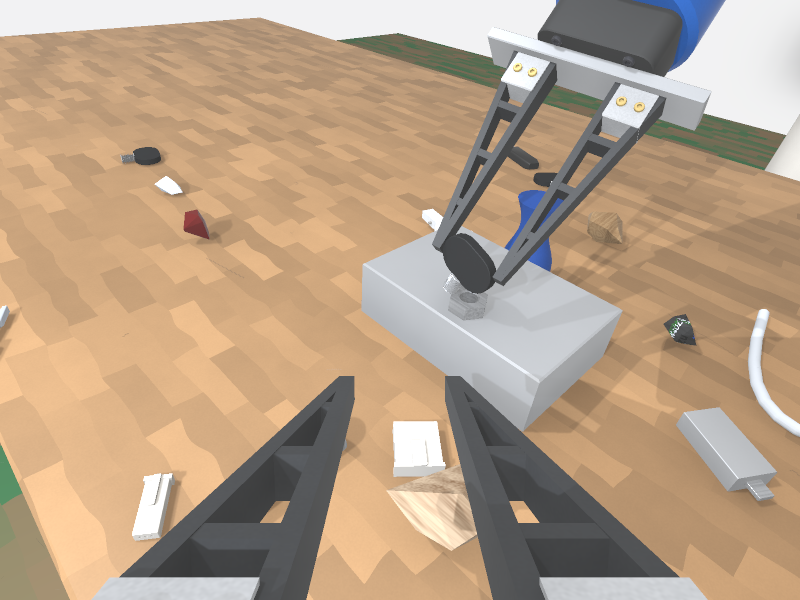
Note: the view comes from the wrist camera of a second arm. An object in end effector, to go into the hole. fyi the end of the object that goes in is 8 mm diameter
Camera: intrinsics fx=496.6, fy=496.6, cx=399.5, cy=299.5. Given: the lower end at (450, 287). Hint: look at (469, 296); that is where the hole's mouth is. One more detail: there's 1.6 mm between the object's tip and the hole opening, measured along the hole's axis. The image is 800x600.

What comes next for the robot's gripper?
Tilt the object's upper end 20° left and 14° away from the camera, pivoting on its lower end. Move the object 1.0 cm right and 0.2 cm toward the camera. Then guide it straight in.
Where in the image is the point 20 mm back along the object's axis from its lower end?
(468, 264)
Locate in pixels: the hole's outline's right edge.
(478, 298)
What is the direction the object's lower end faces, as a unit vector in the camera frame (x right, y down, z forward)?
[-0.34, 0.52, 0.78]
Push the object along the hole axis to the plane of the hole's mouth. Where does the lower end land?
(449, 290)
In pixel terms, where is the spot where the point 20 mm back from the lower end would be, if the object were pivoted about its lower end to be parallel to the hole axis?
(455, 253)
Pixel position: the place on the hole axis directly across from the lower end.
(469, 293)
